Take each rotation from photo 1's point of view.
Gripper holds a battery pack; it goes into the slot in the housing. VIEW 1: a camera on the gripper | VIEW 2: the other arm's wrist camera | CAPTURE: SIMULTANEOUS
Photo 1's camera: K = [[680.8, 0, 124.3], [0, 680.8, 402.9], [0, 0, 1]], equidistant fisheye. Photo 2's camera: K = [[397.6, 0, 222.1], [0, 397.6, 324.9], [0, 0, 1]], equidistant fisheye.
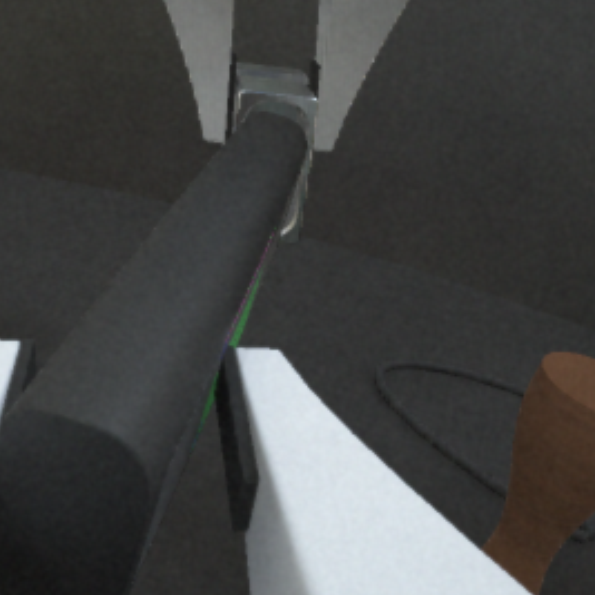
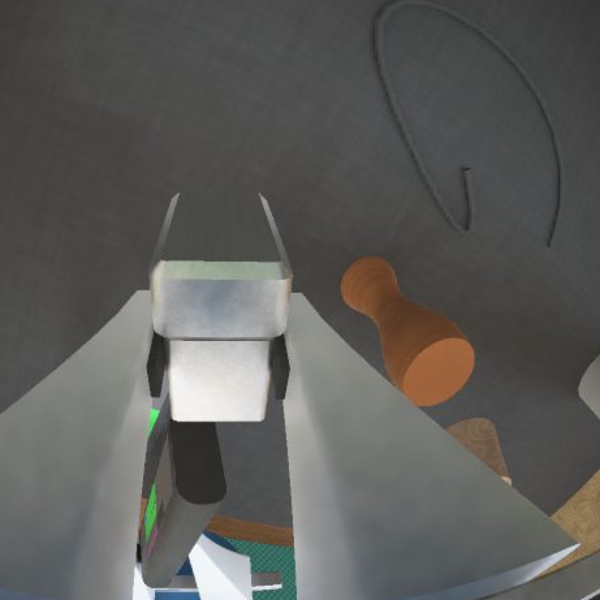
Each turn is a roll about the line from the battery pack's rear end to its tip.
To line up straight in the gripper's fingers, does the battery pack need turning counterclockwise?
yes
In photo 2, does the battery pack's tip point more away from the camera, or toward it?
toward
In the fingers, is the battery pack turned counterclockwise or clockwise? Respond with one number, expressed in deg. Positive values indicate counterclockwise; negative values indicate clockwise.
-8
